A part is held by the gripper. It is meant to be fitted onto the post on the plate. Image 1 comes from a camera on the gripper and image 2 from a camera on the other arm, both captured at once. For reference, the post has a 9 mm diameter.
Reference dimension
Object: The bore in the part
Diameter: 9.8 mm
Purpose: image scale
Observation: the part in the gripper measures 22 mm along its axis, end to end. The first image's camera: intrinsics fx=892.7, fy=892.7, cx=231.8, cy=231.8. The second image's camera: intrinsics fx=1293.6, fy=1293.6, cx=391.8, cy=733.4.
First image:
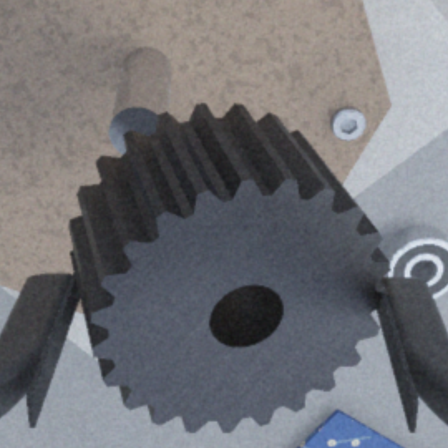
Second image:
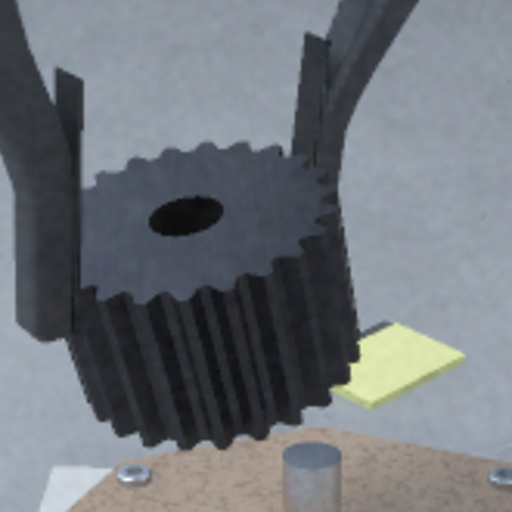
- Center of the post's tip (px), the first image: (138,133)
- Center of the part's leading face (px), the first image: (204,227)
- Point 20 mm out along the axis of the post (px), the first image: (128,199)
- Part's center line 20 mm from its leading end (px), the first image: (242,308)
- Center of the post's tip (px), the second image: (312,455)
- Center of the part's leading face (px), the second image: (223,362)
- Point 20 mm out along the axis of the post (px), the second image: (311,325)
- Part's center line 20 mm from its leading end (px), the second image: (189,229)
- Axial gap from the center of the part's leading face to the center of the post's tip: 15 mm
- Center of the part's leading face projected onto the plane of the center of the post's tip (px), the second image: (227,462)
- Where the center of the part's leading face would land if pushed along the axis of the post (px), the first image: (204,175)

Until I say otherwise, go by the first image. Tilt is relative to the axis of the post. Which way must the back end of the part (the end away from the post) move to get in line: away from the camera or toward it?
Away from the camera

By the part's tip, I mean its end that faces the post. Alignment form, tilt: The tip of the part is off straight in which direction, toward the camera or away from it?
The tip is off straight by 2° away from the camera.

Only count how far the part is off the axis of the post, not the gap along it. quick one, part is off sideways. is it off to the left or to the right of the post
to the right

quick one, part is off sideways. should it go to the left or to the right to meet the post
to the left

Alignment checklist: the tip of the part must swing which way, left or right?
right

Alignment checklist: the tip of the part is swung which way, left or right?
left

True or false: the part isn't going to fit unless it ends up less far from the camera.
True

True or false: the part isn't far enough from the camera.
False
